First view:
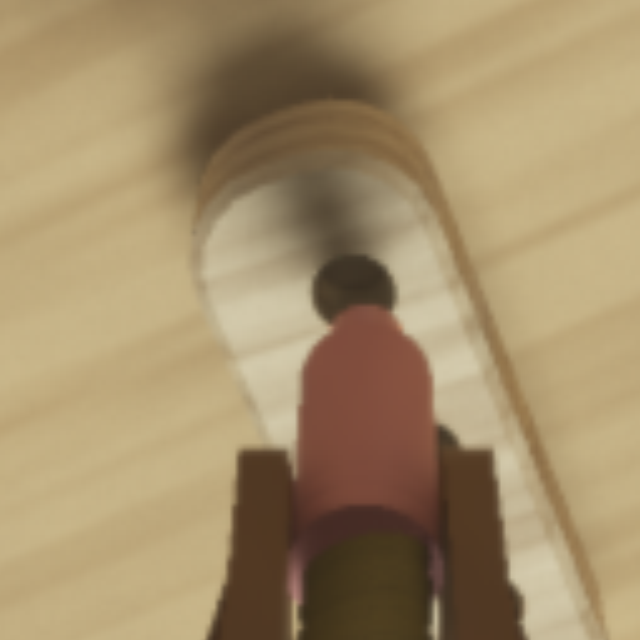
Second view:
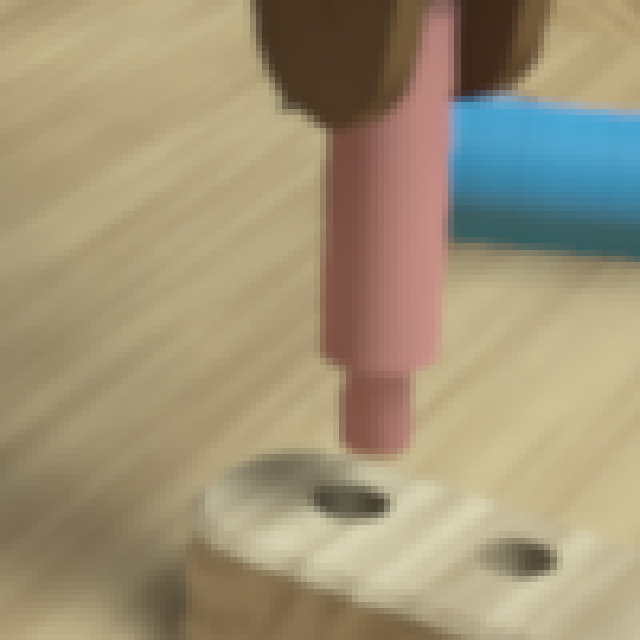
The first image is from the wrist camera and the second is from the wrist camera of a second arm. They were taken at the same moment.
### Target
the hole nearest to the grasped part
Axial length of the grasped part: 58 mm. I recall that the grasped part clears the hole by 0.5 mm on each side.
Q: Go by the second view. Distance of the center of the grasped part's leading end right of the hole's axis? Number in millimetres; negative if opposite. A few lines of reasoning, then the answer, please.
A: Tip at [374, 443], hole at [351, 502]
Gap along the axis ≈ 6.2 mm
Pushed straight in, it lands at [370, 504]
Its miss has a component of 18.9 px right
Scale that way ≈ 11.05 px/mm
Offset = 18.9 / 11.05 = 1.7 mm
Final answer: 1.7
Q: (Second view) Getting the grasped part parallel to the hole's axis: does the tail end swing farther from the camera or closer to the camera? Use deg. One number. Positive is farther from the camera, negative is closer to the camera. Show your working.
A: If it were straight, the grasped part would be seen about 64° from end-on
It's seen about 65° from end-on
Its tail end leans 65 - 64 = 1° farther from the camera, so its tip points closer to the camera
Final answer: -1
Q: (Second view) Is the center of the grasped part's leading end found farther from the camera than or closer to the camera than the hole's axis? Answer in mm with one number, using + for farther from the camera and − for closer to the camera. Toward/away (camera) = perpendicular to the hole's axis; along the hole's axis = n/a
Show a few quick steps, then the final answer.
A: The second view: tip at [374, 443], hole at [351, 502]
The first view: tip at [366, 338], hole at [353, 294]
Let g be the gap along the axis, d the offset away from the second view's camera, and s the offset to the right in the second view
s ≈ 1.7 mm
In the second view it looks 5.4 mm out along the axis: 0.89 g + 0.46 d = 5.4
In the first view it looks 3.7 mm out along the axis: 0.41 g - 0.7 d + 0.59 s = 3.7
Solving: g = 6.2 mm, d = -0.2 mm
Final answer: -0.2
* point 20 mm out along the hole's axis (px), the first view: [352, 397]
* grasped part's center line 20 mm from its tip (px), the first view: [366, 441]
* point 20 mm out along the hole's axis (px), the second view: [365, 300]
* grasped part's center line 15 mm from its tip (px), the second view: [381, 288]
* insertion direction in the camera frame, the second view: [-0.06, 0.91, 0.41]
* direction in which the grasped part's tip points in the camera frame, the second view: [-0.03, 0.92, 0.39]
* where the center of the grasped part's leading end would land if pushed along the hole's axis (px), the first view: [366, 308]
